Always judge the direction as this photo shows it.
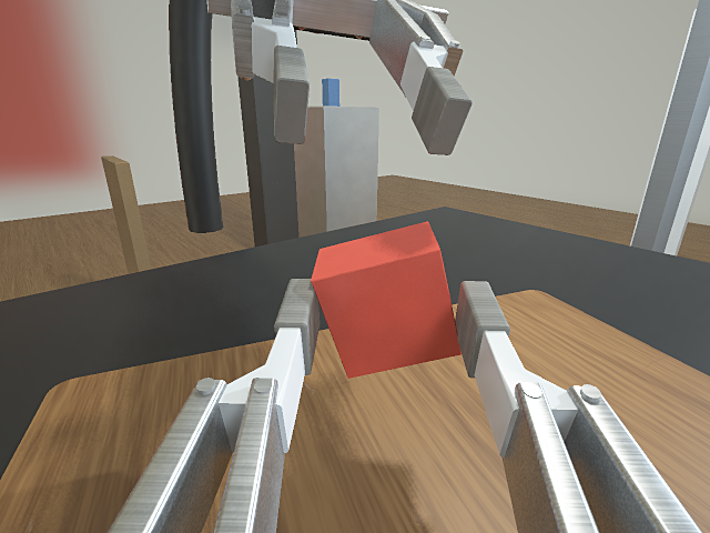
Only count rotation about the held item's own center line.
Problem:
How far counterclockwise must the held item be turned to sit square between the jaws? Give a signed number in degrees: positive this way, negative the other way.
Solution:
-15.8
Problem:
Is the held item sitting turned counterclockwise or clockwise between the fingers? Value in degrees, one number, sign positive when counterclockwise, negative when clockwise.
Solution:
15.8
